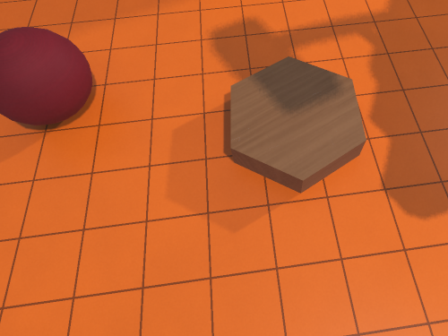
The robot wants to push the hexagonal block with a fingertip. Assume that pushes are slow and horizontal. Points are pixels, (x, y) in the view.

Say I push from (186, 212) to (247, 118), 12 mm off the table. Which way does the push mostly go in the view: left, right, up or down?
up

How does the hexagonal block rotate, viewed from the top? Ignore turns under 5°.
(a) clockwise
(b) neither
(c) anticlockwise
a
